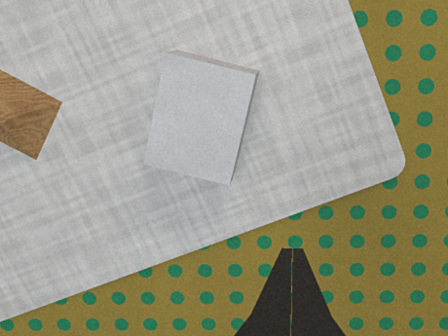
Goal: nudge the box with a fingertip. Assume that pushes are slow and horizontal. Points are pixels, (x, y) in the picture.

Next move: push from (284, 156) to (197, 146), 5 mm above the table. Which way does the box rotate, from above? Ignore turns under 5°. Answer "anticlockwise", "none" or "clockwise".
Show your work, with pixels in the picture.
In the picture, it goes mostly left.
The center of mass is at (202, 116). Projected to the push's height, it's at (205, 113).
The push's line passes below the center of mass.
Pushing left, below the center of mass, turns it clockwise.
Answer: clockwise
